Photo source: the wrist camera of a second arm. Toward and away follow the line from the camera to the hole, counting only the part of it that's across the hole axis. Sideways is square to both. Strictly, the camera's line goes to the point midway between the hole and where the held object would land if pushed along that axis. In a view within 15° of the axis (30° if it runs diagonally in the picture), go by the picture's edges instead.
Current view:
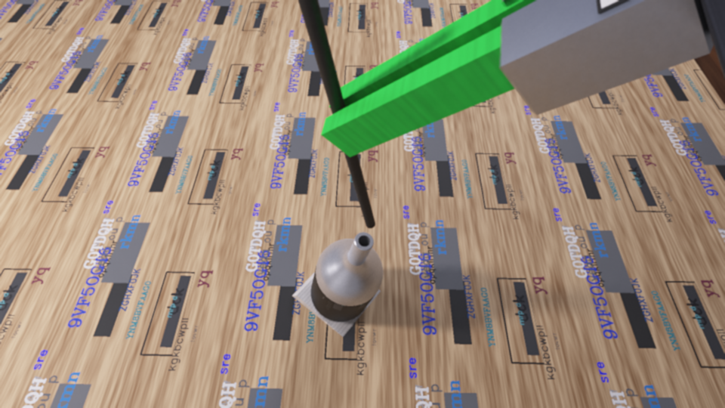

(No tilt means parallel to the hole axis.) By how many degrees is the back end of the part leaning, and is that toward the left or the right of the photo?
17.8°, toward the left.
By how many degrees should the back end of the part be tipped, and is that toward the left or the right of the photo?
17.8°, toward the right.
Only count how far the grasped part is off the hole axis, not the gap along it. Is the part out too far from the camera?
No
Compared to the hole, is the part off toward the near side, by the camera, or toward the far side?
Toward the near side, 1.2 mm.
